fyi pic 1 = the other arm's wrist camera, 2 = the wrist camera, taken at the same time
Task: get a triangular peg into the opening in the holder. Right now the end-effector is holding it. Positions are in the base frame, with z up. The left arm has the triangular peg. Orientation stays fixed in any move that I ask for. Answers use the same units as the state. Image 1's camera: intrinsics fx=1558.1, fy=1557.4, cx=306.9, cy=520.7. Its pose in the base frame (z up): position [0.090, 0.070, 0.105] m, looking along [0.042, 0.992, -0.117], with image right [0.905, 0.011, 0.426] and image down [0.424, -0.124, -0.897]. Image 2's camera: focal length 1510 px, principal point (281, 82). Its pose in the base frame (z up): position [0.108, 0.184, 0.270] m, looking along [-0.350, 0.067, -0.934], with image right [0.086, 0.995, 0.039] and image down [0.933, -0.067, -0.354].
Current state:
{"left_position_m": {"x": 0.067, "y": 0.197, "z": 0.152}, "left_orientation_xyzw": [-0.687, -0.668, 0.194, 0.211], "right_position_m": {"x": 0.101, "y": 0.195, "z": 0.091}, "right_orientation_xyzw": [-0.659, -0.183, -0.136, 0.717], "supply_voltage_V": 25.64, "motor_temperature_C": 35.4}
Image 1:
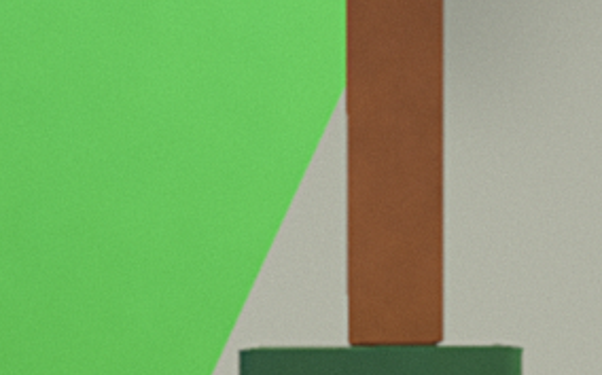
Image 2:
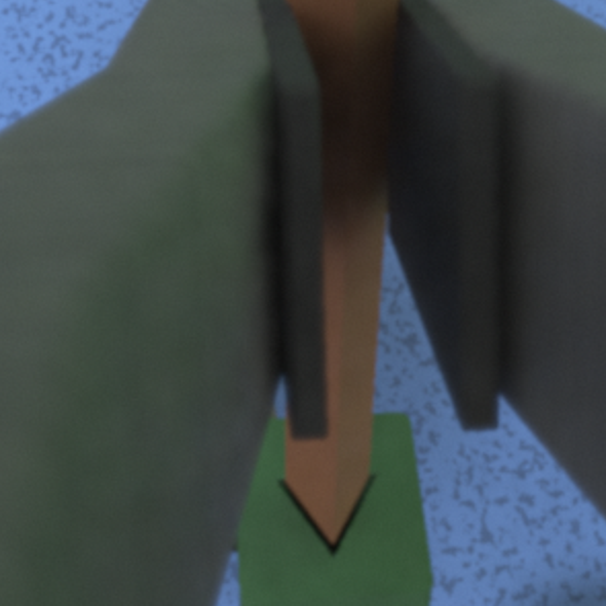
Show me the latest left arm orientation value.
[-0.687, -0.668, 0.194, 0.211]

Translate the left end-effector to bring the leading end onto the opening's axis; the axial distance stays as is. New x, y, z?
{"x": 0.067, "y": 0.197, "z": 0.152}
